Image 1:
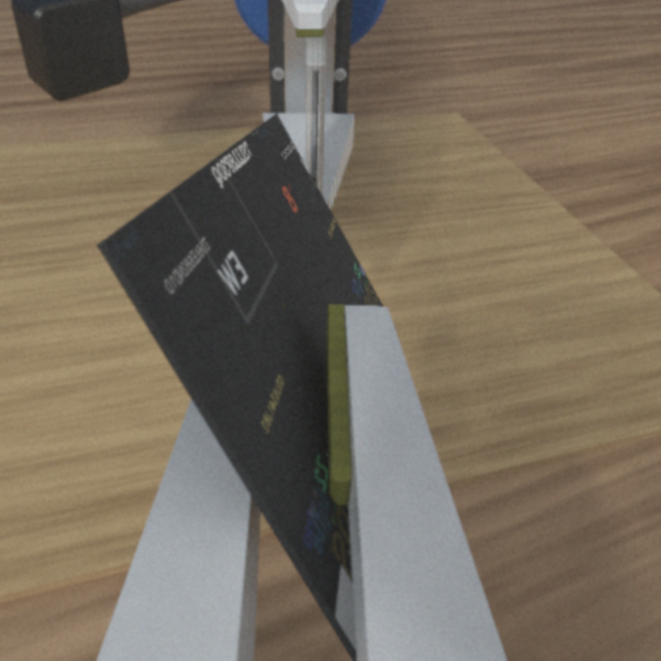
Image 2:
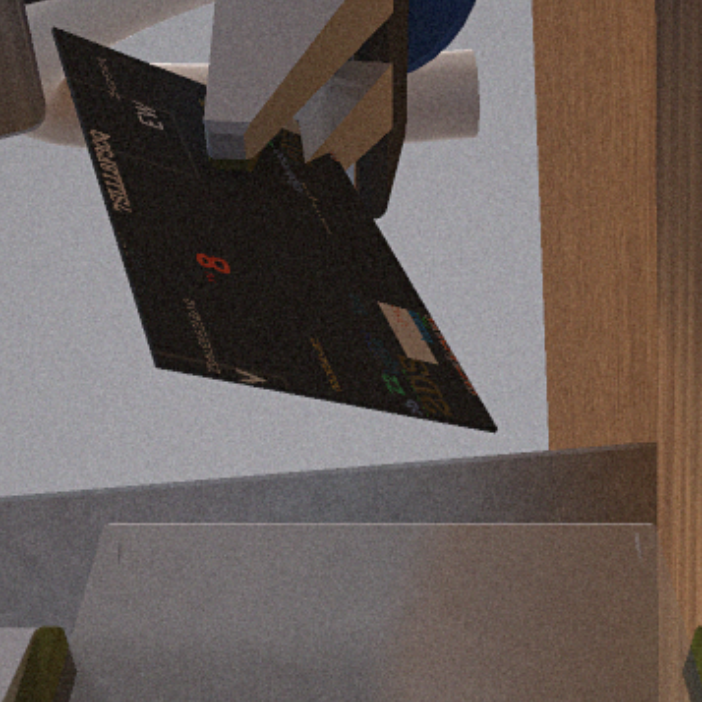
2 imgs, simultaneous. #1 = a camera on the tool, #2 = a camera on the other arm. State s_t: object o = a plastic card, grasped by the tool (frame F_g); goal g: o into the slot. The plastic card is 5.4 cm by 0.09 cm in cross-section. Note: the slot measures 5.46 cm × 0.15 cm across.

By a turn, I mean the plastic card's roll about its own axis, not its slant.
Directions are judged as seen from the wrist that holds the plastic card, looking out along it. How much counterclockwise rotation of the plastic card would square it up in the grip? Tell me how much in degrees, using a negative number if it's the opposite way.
-30
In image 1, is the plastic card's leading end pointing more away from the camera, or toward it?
away
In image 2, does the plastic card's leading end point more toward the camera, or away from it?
toward
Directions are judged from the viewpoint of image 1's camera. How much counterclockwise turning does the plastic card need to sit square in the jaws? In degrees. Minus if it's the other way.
-30
